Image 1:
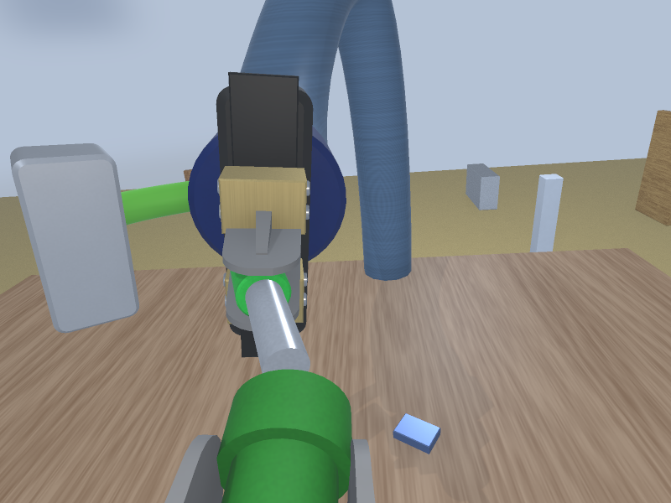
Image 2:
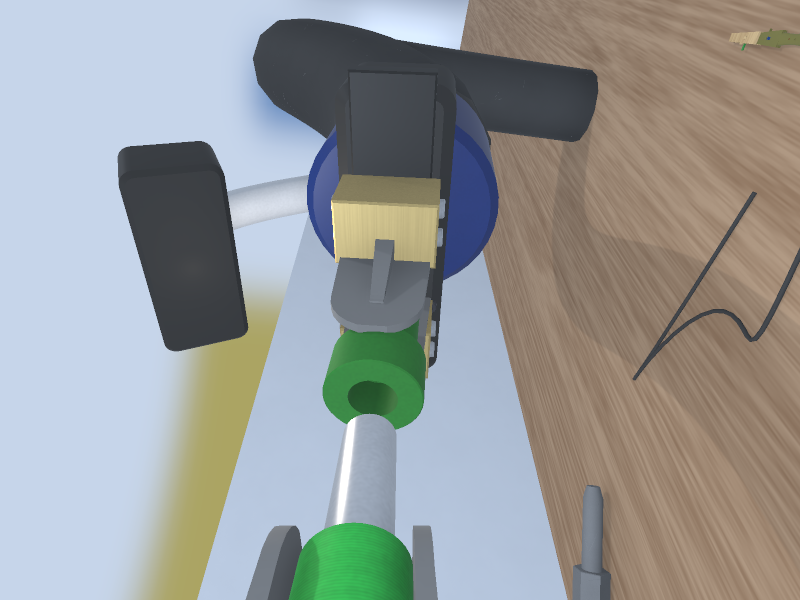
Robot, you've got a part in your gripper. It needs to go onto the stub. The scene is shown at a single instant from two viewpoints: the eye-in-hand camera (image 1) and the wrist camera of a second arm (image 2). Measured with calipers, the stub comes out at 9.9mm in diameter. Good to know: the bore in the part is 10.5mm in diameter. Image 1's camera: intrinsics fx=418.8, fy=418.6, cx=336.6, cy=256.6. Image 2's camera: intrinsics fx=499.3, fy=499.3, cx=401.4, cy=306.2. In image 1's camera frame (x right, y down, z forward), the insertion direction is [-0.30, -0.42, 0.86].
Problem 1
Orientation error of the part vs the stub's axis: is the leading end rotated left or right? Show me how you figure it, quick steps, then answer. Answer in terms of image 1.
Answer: Leading end at (291, 412)
10 mm back along its center line: (285, 463)
If it were straight, that would be at (305, 458)
The difference has a component of 20.5 px left
At about 6.56 px/mm, that's 20.5 / 6.56 = 3.1 mm
Its rear end leans asin(3.1 / 10) = 18° that way, so its leading end points right
Final answer: Right
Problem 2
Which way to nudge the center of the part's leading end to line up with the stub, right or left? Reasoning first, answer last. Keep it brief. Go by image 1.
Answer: Leading end at (291, 412), stub at (286, 368)
Gap along the axis ≈ 11.8 mm
Pushed straight on, it lands at (279, 368)
Its miss has a component of 7.1 px left
Scale that way ≈ 5.04 px/mm
Offset = 7.1 / 5.04 = 1.4 mm
Final answer: Right
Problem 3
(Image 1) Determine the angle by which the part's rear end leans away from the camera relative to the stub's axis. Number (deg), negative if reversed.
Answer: 0
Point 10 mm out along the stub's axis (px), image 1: (297, 403)
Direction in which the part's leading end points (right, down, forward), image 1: [0.00, -0.49, 0.87]
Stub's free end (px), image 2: (369, 437)
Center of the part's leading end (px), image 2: (372, 398)
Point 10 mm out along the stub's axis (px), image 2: (372, 409)
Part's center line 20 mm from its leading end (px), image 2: (383, 337)
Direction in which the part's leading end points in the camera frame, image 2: [-0.08, 0.59, -0.81]
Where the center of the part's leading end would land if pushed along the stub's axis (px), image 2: (369, 430)
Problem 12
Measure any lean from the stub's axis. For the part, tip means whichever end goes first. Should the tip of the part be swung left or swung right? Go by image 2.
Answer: It should be swung right.
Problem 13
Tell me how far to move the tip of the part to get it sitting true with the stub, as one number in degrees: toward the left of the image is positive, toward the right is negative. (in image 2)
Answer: -2°
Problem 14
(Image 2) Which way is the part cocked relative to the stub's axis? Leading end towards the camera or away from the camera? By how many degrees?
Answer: Away, 18 degrees
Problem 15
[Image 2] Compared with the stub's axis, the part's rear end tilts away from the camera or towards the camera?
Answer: Towards
